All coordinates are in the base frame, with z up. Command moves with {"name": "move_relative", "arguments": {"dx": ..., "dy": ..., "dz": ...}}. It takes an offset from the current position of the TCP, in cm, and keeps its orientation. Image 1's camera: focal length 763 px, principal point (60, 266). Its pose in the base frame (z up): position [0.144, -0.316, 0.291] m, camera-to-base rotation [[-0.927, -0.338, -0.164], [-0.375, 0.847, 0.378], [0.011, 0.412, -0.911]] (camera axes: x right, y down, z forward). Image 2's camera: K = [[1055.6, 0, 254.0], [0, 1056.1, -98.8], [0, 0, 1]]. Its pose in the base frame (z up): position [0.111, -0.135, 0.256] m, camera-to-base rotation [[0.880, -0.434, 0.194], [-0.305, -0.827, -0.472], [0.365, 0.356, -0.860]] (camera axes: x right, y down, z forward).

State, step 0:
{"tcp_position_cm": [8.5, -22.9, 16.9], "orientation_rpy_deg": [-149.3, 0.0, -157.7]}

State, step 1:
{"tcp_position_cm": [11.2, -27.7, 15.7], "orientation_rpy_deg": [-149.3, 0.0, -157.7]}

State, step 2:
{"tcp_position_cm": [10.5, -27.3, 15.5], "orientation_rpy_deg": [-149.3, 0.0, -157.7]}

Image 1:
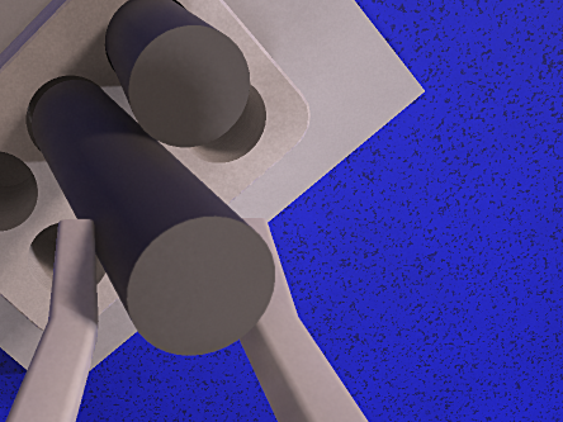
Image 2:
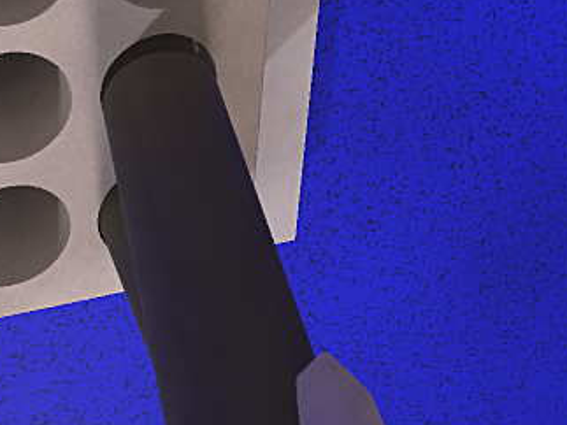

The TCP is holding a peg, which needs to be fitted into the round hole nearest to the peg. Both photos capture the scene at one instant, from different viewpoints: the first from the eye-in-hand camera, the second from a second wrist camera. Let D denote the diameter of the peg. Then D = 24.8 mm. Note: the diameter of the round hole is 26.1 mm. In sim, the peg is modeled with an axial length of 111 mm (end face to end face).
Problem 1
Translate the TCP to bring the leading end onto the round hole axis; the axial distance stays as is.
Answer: {"name": "move_relative", "arguments": {"dx": 0.1, "dy": 0.0, "dz": 0.0}}
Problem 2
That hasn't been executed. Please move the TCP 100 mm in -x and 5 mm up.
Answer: {"name": "move_relative", "arguments": {"dx": -10.0, "dy": 0.0, "dz": 0.5}}
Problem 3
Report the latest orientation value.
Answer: [-149.3, 0.0, -157.7]
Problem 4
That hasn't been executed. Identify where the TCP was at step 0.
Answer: [8.5, -22.9, 16.9]
